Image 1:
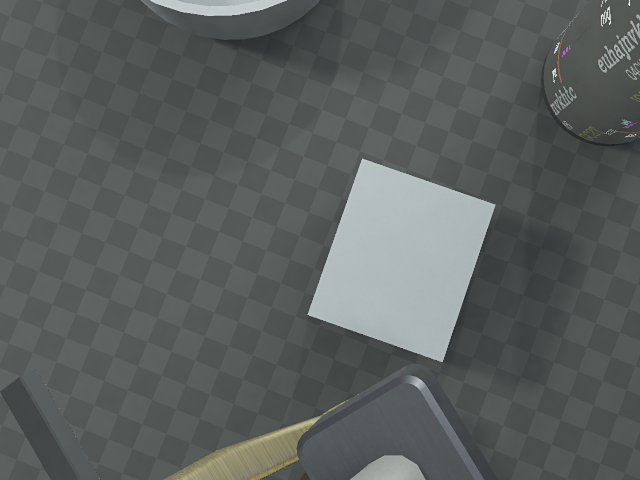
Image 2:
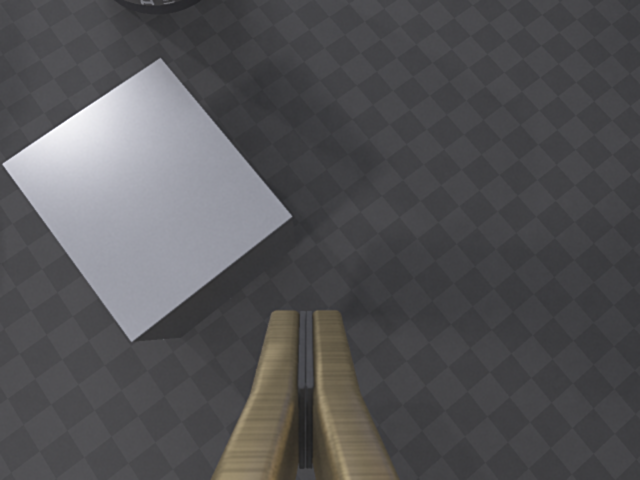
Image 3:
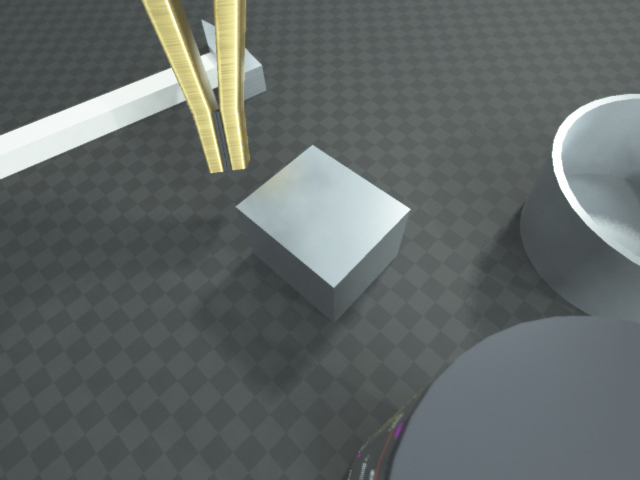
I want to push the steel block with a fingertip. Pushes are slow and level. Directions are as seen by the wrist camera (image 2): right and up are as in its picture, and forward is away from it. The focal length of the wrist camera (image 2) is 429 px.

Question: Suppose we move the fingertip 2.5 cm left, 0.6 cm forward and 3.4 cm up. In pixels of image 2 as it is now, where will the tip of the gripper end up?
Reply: (219, 221)

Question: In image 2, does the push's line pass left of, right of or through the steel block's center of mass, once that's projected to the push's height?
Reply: Right of it

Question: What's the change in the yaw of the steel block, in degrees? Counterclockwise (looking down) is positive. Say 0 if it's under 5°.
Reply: 14
